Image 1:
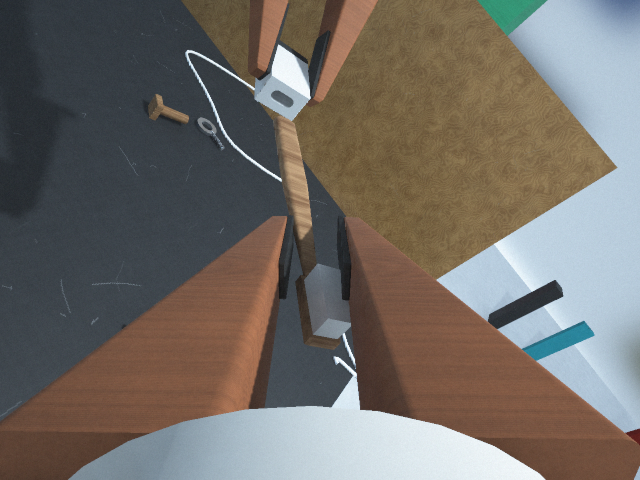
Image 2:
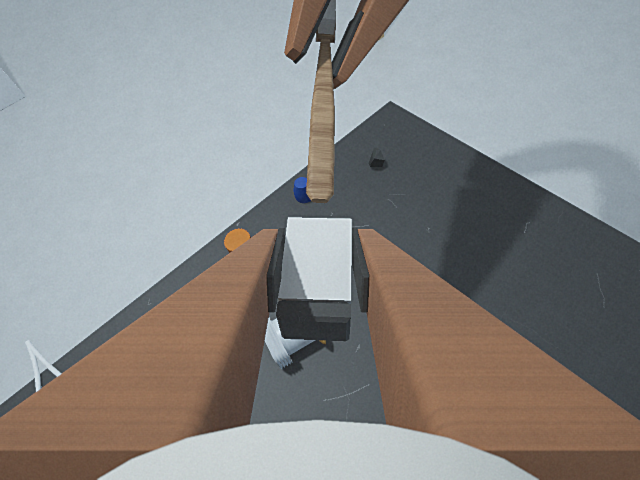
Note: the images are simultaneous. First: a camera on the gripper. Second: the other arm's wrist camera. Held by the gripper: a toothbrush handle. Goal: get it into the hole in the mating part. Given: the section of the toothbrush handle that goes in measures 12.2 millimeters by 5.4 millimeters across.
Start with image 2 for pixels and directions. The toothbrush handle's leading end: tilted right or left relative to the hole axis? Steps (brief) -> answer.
Leading end at [319, 200]
50 mm back along its center line: [322, 116]
If it were straight, that would be at [324, 126]
The difference has a component of 2.7 px left
At about 2.0 px/mm, that's 2.7 / 2.0 = 1.4 mm
Its back end leans asin(1.4 / 50) = 2° that way, so its leading end points right
Answer: right
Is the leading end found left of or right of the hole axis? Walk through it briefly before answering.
Leading end at [319, 200], hole at [320, 231]
Gap along the axis ≈ 17.1 mm
Pushed straight in, it lands at [317, 232]
Its miss has a component of 2.8 px left
Scale that way ≈ 2.43 px/mm
Offset = 2.8 / 2.43 = 1.2 mm
Answer: left
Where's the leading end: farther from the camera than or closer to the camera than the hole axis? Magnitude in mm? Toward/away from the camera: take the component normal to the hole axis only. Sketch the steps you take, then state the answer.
Image 2: leading end at [319, 200], hole at [320, 231]
Image 1: leading end at [283, 119], hole at [282, 99]
Let g be the gap along the axis, d the offset away from image 2's camera, and s the offset to the right in image 2
s ≈ -1.1 mm
In image 2 it looks 13.3 mm out along the axis: 0.8 g - 0.6 d = 13.3
In image 1 it looks 10.3 mm out along the axis: 0.55 g + 0.73 d - 0.41 s = 10.3
Solving: g = 17.1 mm, d = 0.6 mm
Answer: farther, 0.6 mm
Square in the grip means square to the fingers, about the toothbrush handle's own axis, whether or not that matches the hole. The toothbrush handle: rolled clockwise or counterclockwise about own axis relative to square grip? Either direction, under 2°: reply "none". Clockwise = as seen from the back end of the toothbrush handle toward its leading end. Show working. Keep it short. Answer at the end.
Across its leading end, its midline runs from [311, 200] to [328, 201]
Square in the fingers, that would run from [312, 198] to [326, 203]
So it's rolled about 30° clockwise
Answer: clockwise
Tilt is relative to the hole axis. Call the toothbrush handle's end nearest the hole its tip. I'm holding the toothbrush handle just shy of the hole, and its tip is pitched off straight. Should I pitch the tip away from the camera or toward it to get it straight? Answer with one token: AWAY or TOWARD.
TOWARD
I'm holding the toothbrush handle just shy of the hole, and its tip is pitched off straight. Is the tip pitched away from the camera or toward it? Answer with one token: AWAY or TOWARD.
AWAY
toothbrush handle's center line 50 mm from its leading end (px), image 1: [293, 178]
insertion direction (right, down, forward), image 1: [-0.05, -0.78, 0.62]
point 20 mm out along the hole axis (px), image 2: [322, 195]
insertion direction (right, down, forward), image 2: [-0.05, 0.80, -0.59]
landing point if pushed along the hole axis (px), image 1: [283, 101]
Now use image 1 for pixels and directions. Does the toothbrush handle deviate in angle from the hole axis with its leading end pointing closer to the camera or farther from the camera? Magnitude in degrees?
farther, 6°
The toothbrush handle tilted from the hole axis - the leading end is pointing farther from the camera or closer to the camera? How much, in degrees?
farther, 6°
